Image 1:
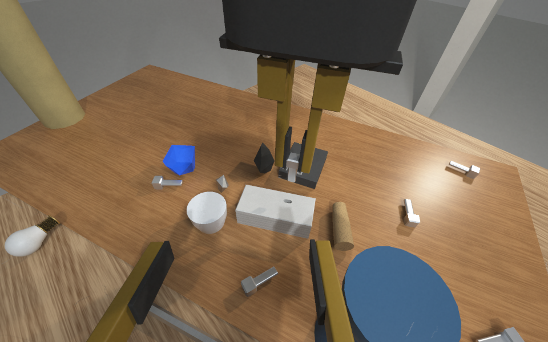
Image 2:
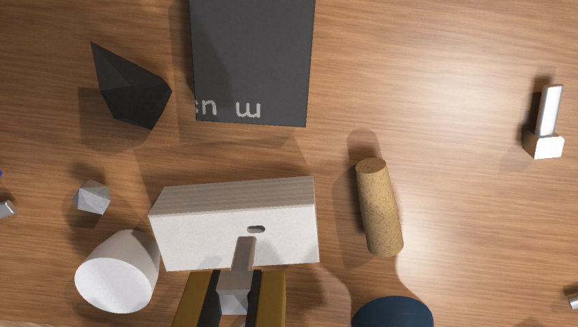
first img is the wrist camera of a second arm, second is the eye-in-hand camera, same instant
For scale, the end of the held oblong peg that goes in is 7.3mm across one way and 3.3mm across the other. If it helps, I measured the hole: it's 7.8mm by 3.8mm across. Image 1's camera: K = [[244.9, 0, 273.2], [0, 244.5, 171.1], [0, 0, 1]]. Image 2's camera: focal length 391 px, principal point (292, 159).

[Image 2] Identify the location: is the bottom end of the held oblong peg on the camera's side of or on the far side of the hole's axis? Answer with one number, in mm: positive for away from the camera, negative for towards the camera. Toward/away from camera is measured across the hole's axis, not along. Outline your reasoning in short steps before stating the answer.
Image 2: tip at (247, 239), hole at (255, 229)
Image 1: tip at (291, 180), hole at (287, 201)
Let g be the gap along the axis, d the offset away from image 2's camera, and s the offset to the right in image 2
s ≈ -2.6 mm
In image 2 it looks 4.0 mm out along the axis: 0.62 g + 0.78 d + 0.01 s = 4.0
In image 1 it looks 18.7 mm out along the axis: 0.59 g - 0.75 d - 0.31 s = 18.7
Solving: g = 18.3 mm, d = -9.4 mm
=> -9.4
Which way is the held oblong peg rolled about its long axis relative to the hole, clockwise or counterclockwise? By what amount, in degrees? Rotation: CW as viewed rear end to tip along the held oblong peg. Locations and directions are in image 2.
clockwise, 4 deg
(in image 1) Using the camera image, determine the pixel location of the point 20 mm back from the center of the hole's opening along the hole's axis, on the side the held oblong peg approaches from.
(289, 187)
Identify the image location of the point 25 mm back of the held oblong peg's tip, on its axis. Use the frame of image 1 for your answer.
(293, 160)
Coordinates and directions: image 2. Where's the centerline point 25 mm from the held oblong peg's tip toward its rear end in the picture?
(236, 292)
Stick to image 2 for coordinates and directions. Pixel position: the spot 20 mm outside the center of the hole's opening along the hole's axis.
(250, 263)
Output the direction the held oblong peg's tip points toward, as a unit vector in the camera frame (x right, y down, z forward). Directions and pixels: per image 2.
[0.02, -0.47, 0.88]
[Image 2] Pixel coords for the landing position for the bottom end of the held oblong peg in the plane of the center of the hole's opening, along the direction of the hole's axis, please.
(253, 209)
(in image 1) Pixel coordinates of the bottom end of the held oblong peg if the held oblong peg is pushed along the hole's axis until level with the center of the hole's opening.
(289, 193)
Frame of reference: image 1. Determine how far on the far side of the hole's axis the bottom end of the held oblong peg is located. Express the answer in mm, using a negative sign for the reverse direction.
9.8
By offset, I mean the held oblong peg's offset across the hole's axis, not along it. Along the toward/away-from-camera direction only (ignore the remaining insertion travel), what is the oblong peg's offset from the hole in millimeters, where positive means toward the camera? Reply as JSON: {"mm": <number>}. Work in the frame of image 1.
{"mm": -9.8}
